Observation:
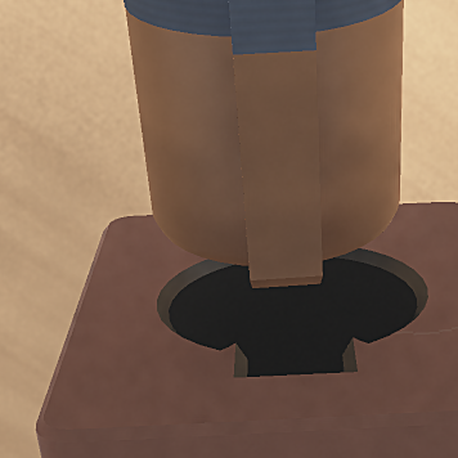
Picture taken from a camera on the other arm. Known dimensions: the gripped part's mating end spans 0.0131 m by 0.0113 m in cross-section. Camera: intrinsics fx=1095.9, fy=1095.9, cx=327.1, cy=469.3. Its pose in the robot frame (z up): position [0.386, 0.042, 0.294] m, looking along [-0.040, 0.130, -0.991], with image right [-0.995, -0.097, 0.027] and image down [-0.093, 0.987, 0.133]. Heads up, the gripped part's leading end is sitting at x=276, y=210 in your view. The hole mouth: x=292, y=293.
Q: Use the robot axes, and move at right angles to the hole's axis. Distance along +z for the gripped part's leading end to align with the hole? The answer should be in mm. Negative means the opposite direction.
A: -3.0
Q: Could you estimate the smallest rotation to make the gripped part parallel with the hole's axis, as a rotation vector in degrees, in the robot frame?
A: [5, 1, 0]
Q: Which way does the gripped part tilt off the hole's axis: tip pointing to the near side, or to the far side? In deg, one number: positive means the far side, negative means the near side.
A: 5
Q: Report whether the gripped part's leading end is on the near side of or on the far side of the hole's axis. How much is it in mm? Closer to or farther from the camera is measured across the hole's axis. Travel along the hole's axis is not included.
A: 3.4 mm to the near side
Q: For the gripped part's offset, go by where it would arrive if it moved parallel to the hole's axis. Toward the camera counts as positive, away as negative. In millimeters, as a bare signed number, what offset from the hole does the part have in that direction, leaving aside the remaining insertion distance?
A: 3.4
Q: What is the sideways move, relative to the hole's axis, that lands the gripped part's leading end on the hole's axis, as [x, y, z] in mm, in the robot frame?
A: [-0.3, -1.5, -3.0]
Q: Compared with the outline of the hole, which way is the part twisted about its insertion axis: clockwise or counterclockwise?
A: It's twisted counterclockwise.
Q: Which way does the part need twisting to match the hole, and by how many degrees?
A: Clockwise, 3°
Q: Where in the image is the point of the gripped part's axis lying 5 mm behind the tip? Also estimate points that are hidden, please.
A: x=270, y=102
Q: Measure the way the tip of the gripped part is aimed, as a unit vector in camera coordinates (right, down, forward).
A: [0.02, 0.78, 0.62]
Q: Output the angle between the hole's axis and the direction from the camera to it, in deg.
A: 66
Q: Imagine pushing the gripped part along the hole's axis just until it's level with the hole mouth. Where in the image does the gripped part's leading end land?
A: x=283, y=323
